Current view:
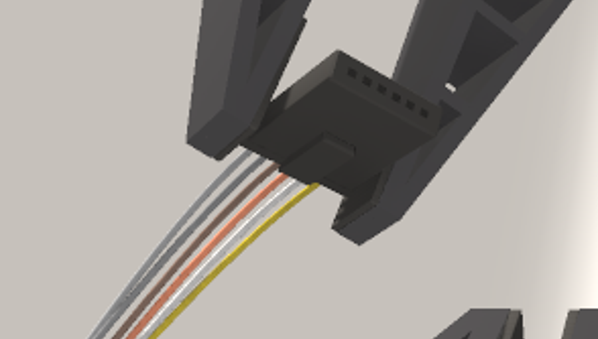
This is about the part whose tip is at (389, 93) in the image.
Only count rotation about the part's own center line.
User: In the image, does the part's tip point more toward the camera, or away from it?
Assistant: toward
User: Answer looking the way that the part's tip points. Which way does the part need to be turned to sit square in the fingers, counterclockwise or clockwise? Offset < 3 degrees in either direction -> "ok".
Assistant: counterclockwise
